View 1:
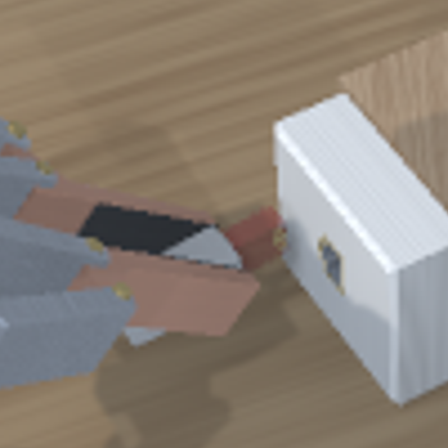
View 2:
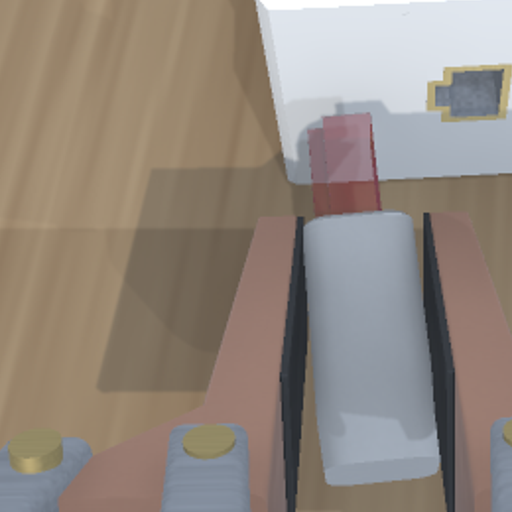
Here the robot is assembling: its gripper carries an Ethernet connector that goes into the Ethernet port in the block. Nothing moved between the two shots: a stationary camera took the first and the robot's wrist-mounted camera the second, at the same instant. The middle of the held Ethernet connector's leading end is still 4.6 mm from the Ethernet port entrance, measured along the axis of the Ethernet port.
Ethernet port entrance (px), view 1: x=333, y=264
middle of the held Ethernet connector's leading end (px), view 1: x=280, y=227
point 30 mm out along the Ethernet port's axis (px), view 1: x=226, y=314
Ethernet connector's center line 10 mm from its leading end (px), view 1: x=246, y=246
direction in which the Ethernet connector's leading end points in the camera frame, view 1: [0.83, -0.45, 0.33]
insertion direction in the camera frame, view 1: [0.86, -0.37, 0.34]
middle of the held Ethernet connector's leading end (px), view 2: x=347, y=132
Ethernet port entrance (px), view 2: x=475, y=94
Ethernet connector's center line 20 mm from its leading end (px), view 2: x=360, y=266
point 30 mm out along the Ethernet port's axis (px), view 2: x=498, y=291
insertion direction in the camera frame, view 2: [-0.04, -0.84, 0.54]
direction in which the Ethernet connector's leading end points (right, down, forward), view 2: [-0.09, -0.87, 0.49]
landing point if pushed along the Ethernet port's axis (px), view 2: x=345, y=105
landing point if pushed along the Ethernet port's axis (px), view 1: x=296, y=220
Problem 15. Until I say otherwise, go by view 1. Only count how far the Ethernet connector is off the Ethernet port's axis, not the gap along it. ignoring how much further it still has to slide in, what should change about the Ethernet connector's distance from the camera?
make it closer
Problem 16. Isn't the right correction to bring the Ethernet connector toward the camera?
Yes
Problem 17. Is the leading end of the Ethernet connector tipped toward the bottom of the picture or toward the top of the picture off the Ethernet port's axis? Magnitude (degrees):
5° up
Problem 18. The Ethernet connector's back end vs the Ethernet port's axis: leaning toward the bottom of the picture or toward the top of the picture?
down
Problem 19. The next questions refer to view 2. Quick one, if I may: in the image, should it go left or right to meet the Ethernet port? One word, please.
right
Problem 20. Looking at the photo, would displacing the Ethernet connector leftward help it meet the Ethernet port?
No
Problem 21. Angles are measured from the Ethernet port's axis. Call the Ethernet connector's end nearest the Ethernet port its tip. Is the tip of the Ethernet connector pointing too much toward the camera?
Yes
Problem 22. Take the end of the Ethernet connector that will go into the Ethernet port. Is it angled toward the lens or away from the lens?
Toward the lens
